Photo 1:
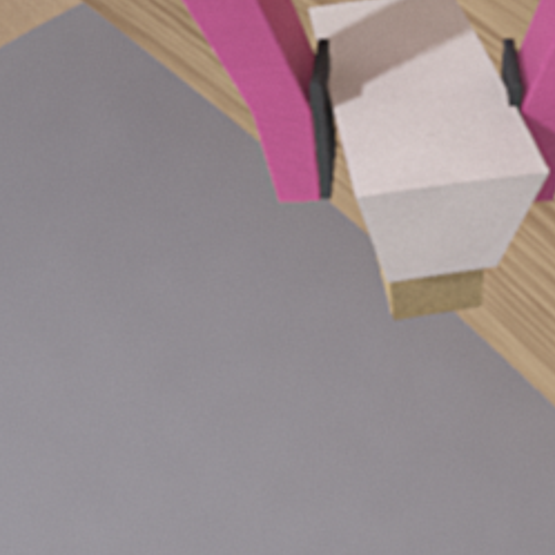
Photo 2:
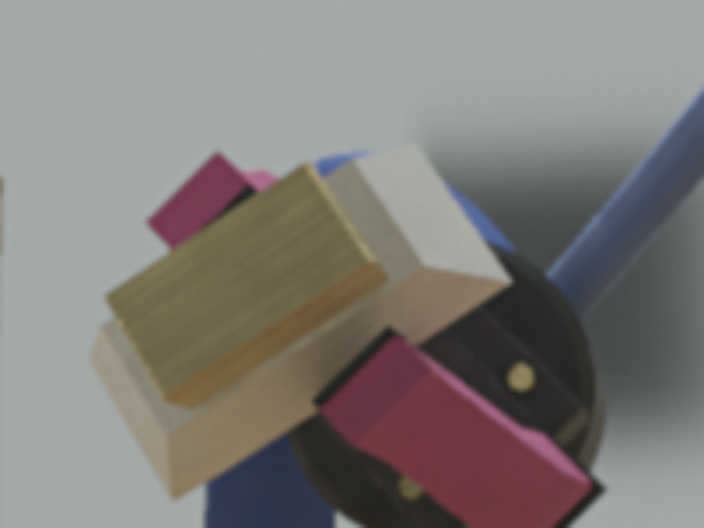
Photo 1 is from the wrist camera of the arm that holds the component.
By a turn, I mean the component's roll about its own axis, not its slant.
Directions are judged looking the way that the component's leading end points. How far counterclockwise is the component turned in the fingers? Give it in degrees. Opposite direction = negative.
10.8

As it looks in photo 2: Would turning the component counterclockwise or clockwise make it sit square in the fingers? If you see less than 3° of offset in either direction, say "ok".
Counterclockwise

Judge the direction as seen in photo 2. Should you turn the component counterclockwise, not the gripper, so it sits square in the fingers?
Yes
